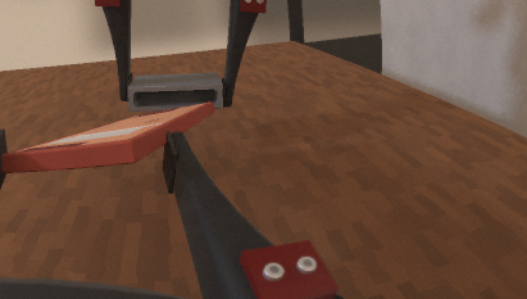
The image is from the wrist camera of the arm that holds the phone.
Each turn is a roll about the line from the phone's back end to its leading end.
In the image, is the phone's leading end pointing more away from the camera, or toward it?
away
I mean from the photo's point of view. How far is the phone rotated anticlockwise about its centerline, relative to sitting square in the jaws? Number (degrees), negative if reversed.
12
